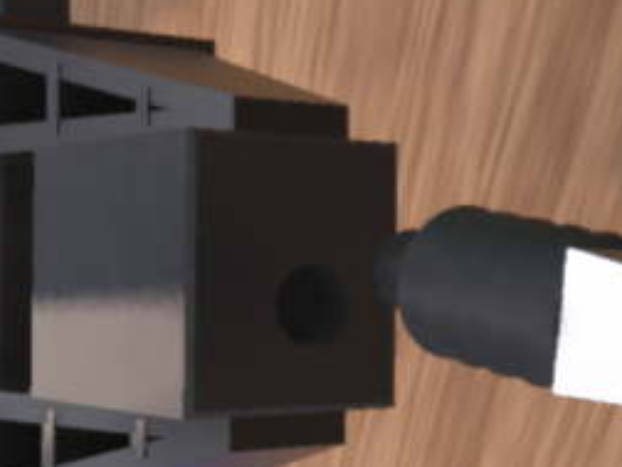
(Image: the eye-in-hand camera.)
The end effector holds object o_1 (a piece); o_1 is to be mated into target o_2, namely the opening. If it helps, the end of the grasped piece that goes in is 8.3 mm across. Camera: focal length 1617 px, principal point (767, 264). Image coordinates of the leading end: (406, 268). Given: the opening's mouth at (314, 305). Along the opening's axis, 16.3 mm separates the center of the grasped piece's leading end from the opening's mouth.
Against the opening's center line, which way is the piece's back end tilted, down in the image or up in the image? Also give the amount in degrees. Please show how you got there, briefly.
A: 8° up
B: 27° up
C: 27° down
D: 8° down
Leading end at (406, 268)
30 mm back along its center line: (603, 317)
If it were straight, that would be at (590, 269)
The difference has a component of 48.1 px down in the image
At about 11.27 px/mm, that's 48.1 / 11.27 = 4.3 mm
Its back end leans asin(4.3 / 30) = 8° that way, so its leading end points up in the image
So: D

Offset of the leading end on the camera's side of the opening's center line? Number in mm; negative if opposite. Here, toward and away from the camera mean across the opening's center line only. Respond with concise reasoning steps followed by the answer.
Leading end at (406, 268), opening at (314, 305)
Gap along the axis ≈ 16.3 mm
Pushed straight in, it lands at (325, 268)
Its miss has a component of 9.8 px away from the camera
Scale that way ≈ 8.35 px/mm
Offset = 9.8 / 8.35 = 1.2 mm
So: -1.2

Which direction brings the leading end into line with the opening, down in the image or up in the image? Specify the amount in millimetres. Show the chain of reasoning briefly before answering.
Leading end at (406, 268), opening at (314, 305)
Gap along the axis ≈ 16.3 mm
Pushed straight in, it lands at (325, 268)
Its miss has a component of 37.0 px up in the image
Scale that way ≈ 9.23 px/mm
Offset = 37.0 / 9.23 = 4.0 mm
So: down, 4.0 mm
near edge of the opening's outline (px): (276, 304)
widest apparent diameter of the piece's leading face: 77 px
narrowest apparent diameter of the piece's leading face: 63 px
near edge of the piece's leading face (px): (374, 268)
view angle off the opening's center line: 29°
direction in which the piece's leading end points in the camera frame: [-0.74, -0.14, 0.66]
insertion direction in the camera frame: [-0.70, 0.00, 0.71]
